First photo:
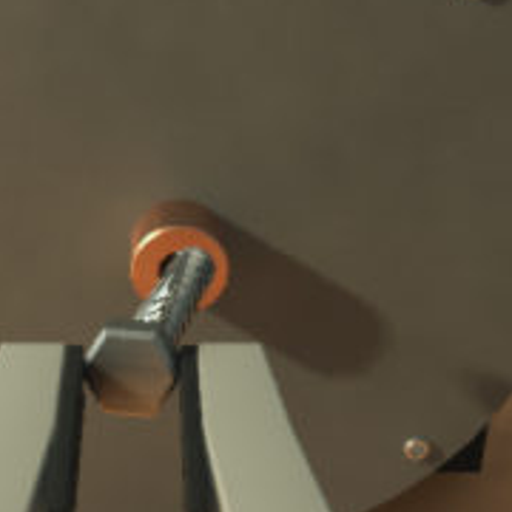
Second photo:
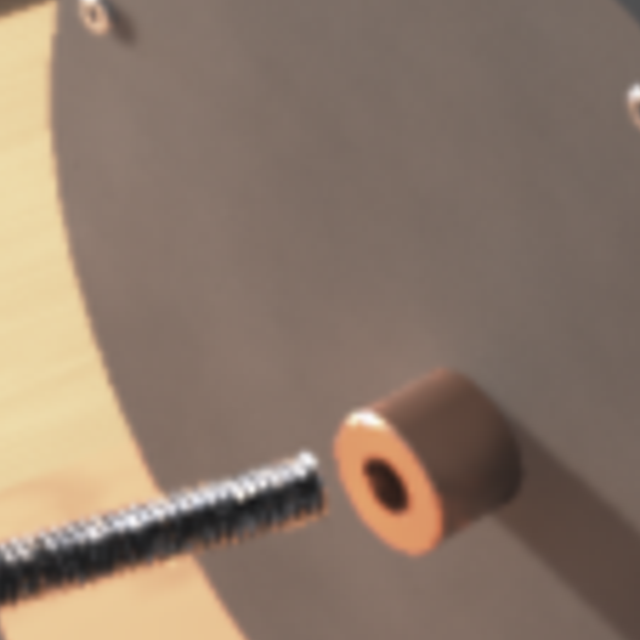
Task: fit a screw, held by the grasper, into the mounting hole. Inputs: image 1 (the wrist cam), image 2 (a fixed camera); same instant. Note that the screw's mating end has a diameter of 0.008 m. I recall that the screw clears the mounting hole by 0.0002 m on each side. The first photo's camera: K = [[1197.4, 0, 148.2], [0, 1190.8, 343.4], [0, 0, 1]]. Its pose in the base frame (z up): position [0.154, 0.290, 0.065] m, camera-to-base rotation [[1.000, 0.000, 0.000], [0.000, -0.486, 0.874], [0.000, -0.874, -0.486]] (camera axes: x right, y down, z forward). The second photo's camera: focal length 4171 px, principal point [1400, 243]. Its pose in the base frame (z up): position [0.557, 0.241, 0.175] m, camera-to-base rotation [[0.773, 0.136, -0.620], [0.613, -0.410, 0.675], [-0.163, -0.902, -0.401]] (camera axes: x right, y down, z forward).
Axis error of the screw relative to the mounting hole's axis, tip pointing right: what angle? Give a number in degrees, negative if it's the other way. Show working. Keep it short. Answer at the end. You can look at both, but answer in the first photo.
Tip at [194, 268]
50 mm back along its center line: [132, 368]
If it were straight, that would be at [206, 421]
The difference has a component of 70.2 px left
At about 7.23 px/mm, that's 70.2 / 7.23 = 9.7 mm
Its tail end leans asin(9.7 / 50) = 11° that way, so its tip points right
So: 11
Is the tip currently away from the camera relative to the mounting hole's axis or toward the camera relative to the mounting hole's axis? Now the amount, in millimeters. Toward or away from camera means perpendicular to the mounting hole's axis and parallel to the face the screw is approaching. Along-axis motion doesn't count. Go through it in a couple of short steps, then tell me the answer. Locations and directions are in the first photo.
The first photo: tip at [194, 268], mounting hole at [179, 271]
The second photo: tip at [315, 486], mounting hole at [386, 486]
Let g be the gap along the axis, d the offset away from the first photo's camera, and s the offset to the right in the first photo
s ≈ 2.7 mm
In the first photo it looks -0.5 mm out along the axis: 0.43 g + 0.9 d - 0.01 s = -0.5
In the second photo it looks 7.0 mm out along the axis: 0.87 g + 0.19 d - 0.45 s = 7.0
Solving: g = 10.7 mm, d = -5.6 mm
So: Toward, 5.6 mm
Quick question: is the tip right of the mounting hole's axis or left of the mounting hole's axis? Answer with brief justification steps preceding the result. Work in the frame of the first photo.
Tip at [194, 268], mounting hole at [179, 271]
Gap along the axis ≈ 10.6 mm
Pushed straight in, it lands at [192, 243]
Its miss has a component of 14.5 px right
Scale that way ≈ 5.42 px/mm
Offset = 14.5 / 5.42 = 2.7 mm
So: Right
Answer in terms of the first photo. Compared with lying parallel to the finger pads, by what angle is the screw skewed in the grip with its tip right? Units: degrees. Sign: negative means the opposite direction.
12
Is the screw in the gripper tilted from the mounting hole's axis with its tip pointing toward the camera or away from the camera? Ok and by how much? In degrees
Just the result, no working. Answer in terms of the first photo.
Away, 10 degrees
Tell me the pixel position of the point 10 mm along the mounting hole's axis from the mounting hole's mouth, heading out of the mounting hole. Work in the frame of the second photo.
[320, 524]
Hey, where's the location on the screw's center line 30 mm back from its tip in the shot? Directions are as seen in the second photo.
[67, 557]
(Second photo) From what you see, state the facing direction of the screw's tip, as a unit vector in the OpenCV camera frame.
[0.78, -0.23, 0.59]
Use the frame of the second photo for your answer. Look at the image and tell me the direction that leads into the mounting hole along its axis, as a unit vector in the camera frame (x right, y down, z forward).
[0.61, -0.41, 0.68]
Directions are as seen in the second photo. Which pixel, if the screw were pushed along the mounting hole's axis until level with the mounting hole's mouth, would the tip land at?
[385, 446]
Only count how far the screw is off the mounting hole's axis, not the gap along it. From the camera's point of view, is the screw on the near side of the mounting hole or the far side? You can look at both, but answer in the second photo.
The near side.
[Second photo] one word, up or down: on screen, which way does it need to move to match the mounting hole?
down
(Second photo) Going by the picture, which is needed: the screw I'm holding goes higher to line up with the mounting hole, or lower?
lower
